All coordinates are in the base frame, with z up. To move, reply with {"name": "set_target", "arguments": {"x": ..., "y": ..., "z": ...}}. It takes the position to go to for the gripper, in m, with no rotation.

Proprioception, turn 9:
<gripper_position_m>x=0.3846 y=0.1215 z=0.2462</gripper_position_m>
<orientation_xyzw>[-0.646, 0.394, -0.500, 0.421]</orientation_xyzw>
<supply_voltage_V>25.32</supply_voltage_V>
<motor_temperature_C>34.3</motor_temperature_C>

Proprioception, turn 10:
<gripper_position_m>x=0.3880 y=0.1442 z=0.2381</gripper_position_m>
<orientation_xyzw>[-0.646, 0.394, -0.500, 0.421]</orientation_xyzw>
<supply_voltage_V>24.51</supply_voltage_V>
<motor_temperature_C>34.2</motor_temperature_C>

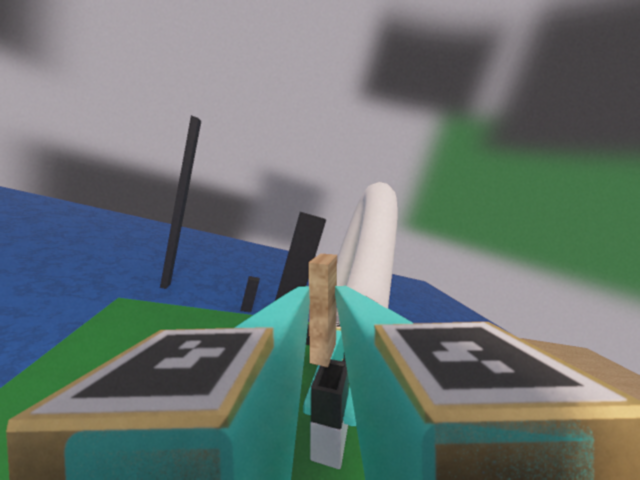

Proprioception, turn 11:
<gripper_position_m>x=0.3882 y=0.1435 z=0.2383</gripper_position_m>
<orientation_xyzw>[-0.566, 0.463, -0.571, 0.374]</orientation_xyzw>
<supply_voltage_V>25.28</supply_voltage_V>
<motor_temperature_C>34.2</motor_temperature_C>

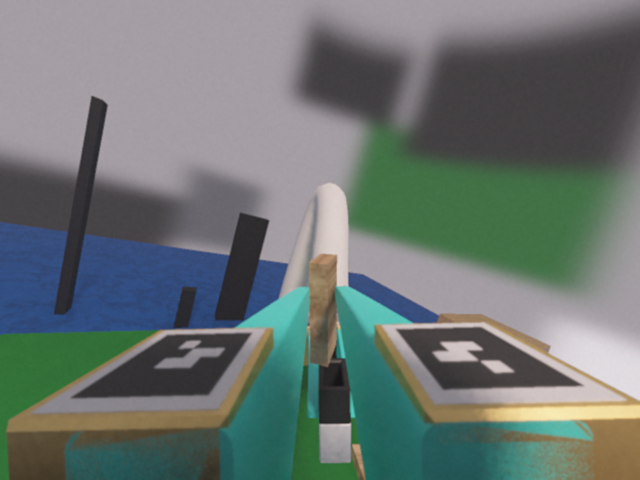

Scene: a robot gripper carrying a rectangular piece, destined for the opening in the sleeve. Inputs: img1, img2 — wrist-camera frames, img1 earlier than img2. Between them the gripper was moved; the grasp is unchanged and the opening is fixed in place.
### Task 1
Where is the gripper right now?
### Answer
x=0.3882 y=0.1435 z=0.2383
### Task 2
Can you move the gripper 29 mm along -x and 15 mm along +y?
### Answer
{"name": "set_target", "arguments": {"x": 0.3592, "y": 0.1585, "z": 0.2383}}
